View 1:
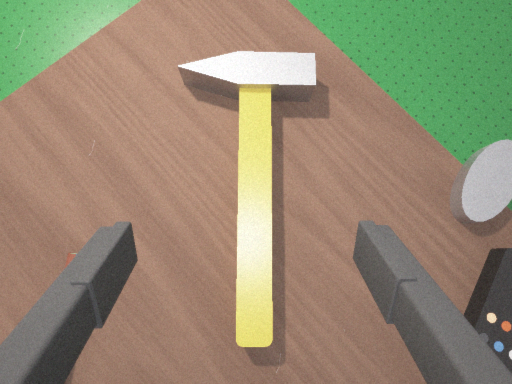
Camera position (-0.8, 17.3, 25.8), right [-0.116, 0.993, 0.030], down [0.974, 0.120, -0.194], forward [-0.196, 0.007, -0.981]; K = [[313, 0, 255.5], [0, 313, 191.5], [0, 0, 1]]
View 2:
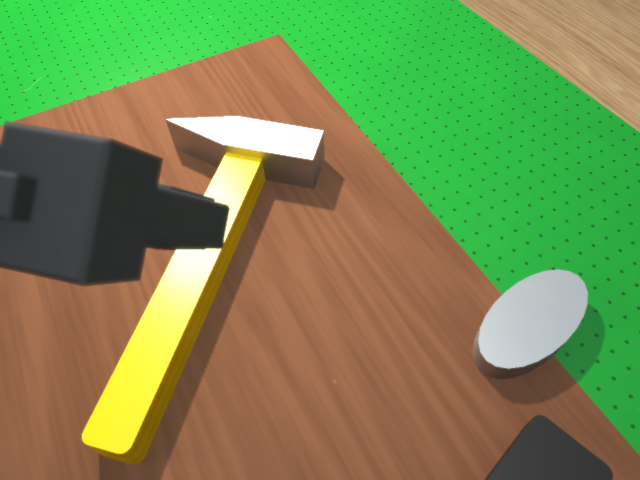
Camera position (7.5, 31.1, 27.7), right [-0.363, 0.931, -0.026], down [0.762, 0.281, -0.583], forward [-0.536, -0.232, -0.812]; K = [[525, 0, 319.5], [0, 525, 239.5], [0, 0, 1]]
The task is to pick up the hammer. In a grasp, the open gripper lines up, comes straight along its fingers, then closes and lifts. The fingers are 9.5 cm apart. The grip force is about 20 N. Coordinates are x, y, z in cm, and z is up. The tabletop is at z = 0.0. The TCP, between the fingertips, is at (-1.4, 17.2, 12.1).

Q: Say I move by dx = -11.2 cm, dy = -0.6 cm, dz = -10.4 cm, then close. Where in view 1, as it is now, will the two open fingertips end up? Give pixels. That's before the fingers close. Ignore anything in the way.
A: (197, 108) and (312, 109)

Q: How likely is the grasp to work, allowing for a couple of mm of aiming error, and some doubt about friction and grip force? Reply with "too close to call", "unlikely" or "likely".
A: likely

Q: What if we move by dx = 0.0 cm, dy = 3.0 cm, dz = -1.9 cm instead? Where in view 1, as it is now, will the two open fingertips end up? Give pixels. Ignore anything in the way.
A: (209, 250) and (401, 248)

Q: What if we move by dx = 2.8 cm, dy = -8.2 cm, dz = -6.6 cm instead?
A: (30, 275) and (185, 273)
